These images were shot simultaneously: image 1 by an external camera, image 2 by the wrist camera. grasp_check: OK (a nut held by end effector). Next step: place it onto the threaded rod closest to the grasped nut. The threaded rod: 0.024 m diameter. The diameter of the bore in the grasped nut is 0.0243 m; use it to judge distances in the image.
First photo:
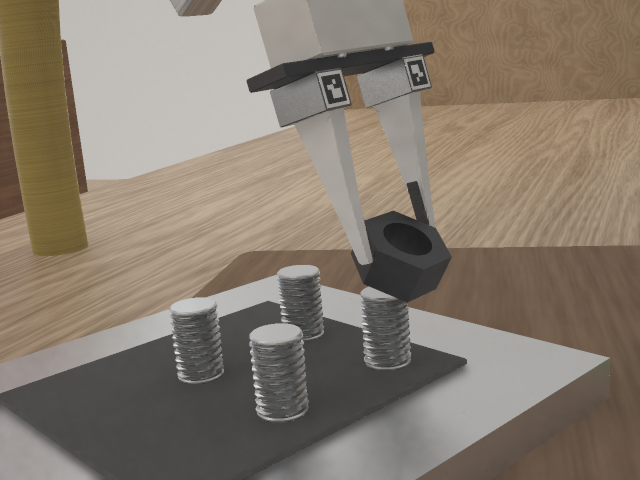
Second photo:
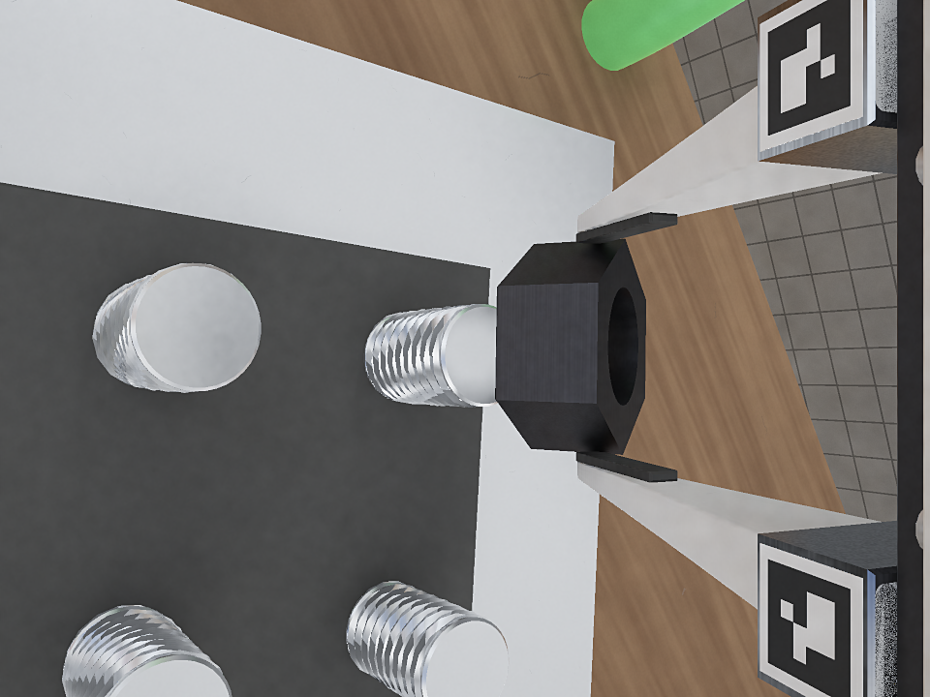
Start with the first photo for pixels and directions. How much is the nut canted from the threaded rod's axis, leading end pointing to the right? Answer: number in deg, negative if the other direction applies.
-22
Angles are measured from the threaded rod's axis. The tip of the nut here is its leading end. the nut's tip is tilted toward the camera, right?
no
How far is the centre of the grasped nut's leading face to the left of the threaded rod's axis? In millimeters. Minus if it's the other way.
-4.9
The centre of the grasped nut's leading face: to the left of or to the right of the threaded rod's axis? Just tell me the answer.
Right
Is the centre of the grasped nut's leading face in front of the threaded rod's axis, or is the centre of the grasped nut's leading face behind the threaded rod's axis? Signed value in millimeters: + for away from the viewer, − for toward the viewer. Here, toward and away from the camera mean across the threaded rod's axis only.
-1.6
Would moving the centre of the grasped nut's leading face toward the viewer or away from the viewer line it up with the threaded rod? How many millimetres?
Away, 1.6 mm
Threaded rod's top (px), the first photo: (383, 290)
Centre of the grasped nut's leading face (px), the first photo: (393, 271)
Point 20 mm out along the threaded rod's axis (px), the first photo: (381, 251)
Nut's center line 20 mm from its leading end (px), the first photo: (407, 239)
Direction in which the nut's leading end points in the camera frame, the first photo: [-0.28, 0.77, 0.57]
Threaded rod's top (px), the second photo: (485, 355)
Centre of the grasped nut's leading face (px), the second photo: (531, 346)
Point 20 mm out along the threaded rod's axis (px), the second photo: (543, 353)
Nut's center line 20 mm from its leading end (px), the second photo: (622, 346)
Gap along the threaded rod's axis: 10.0 mm
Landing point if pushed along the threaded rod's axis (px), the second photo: (502, 347)
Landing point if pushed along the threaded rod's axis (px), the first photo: (394, 291)
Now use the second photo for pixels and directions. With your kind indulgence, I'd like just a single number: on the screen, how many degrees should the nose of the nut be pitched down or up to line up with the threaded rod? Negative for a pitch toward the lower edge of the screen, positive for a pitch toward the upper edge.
-2°
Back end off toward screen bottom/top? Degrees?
Toward screen bottom, 2°
